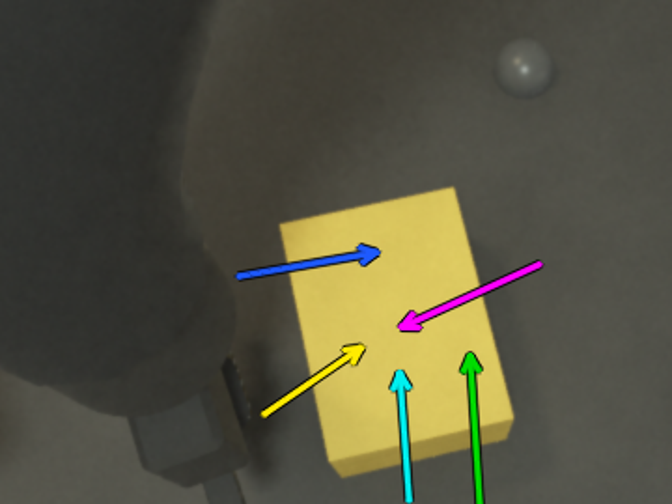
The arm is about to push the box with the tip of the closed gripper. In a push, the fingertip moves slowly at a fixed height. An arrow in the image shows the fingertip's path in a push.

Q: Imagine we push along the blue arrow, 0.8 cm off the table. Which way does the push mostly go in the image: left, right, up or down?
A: right

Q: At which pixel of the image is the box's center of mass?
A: [396, 335]

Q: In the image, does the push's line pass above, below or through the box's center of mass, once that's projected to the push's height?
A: Above it

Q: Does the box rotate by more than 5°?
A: Yes
